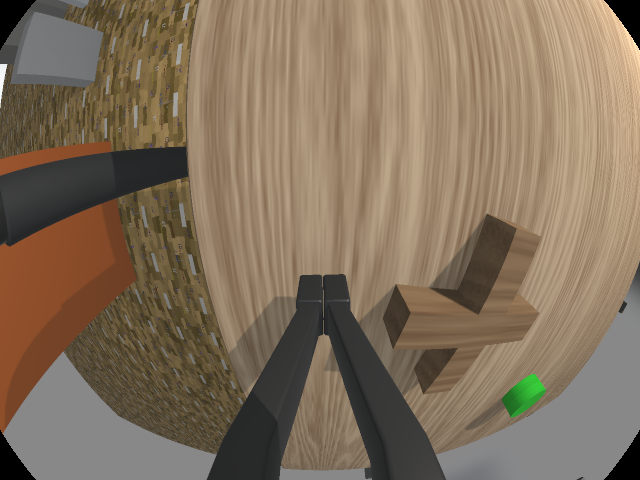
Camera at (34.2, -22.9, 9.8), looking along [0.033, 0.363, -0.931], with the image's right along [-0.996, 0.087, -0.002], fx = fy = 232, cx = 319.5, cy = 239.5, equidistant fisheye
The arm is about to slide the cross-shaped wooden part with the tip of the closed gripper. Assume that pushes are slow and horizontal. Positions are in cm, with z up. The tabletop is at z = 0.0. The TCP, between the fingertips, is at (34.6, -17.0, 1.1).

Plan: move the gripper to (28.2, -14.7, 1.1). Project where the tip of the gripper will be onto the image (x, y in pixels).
(444, 312)

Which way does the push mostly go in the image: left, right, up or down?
right

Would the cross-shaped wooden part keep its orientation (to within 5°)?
Yes.
